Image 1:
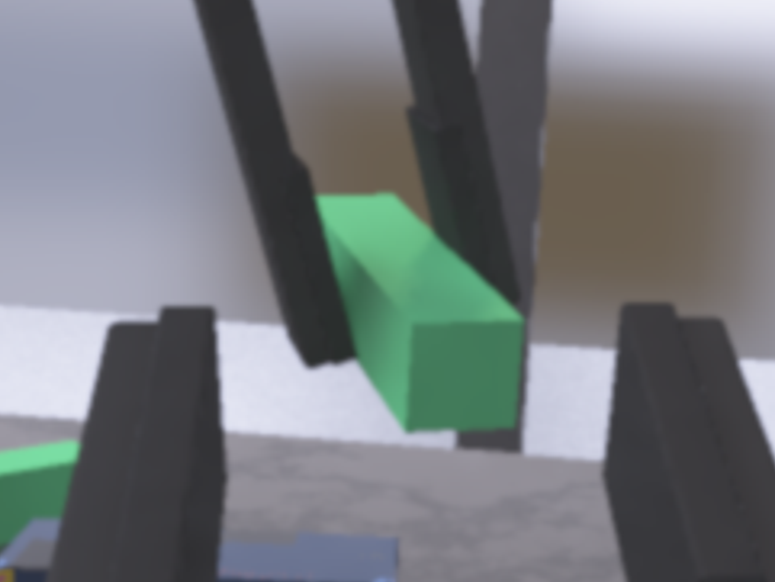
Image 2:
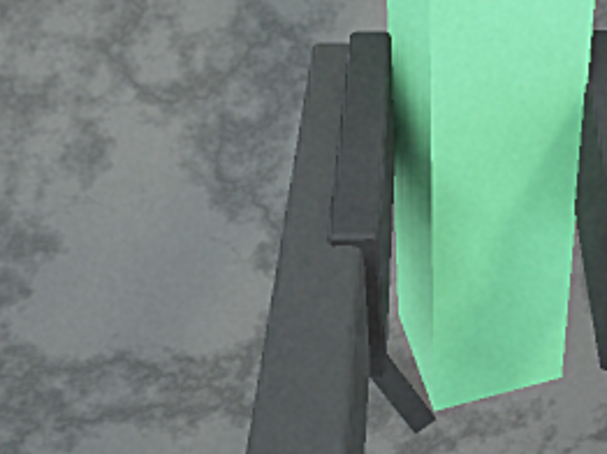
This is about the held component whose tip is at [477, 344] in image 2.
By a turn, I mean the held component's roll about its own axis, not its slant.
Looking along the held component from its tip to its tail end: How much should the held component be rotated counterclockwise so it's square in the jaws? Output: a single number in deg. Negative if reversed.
+16
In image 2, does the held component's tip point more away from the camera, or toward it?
Away
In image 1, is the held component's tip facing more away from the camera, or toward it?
Toward
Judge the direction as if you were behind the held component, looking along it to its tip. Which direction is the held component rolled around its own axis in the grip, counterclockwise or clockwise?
Counterclockwise
